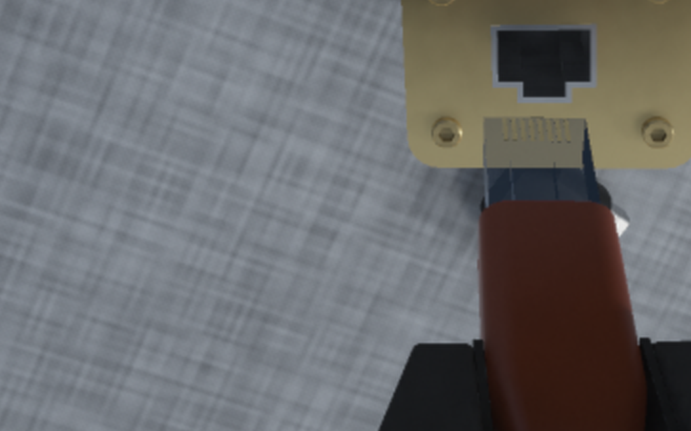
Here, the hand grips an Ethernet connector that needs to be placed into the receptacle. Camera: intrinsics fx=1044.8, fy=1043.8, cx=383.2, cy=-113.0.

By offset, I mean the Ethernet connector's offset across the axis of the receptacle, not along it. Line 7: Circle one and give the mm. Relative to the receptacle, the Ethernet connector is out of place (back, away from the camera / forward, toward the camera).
Back, away from the camera, 2.2 mm

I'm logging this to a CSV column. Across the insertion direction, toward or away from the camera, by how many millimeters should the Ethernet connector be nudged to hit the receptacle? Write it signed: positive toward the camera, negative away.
2.2

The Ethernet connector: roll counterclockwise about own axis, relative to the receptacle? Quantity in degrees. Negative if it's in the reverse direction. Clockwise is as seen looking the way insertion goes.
-2

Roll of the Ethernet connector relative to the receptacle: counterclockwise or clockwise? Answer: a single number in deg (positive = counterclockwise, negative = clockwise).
-2

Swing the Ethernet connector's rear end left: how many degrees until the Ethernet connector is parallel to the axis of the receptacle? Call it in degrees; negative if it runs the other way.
1

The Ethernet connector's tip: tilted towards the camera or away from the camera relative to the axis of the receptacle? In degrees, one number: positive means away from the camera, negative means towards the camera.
-18

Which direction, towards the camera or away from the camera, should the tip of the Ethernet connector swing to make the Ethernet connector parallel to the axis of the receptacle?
Away
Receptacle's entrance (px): (543, 56)
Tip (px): (533, 137)
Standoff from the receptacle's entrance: 19.3 mm
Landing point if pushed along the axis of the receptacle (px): (527, 73)
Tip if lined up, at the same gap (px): (551, 118)
